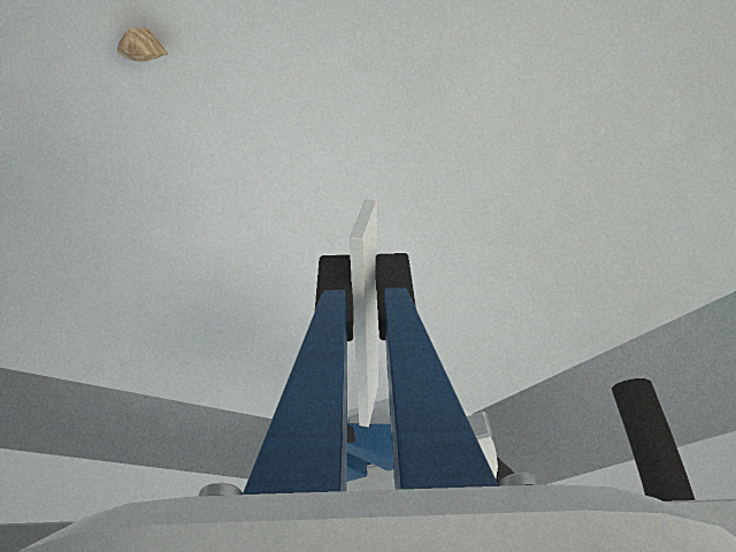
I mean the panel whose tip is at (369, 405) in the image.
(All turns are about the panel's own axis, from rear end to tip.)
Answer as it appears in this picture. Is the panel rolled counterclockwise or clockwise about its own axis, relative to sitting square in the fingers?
clockwise
